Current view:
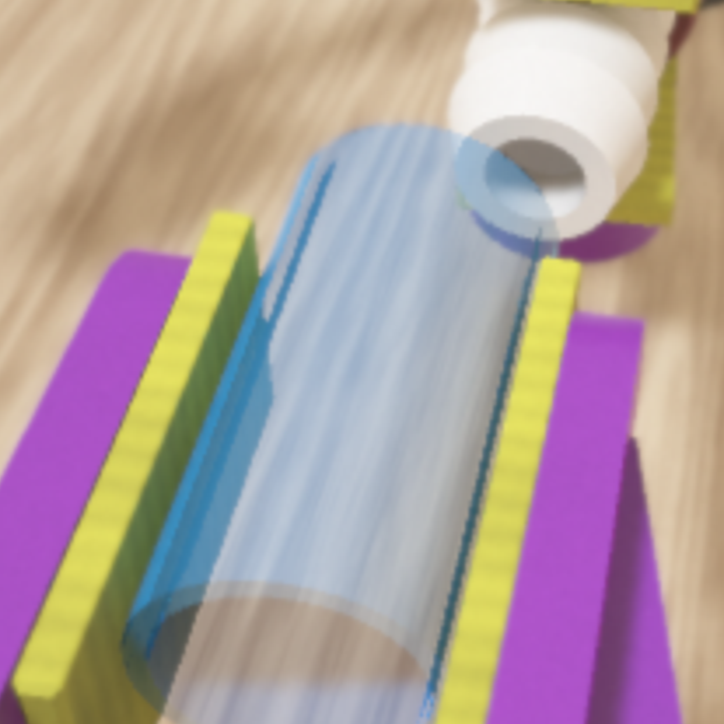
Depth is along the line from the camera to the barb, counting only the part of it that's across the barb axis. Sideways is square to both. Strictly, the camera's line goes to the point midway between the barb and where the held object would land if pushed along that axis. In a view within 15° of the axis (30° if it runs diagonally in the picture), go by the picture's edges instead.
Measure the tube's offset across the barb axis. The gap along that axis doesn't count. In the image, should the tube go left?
No
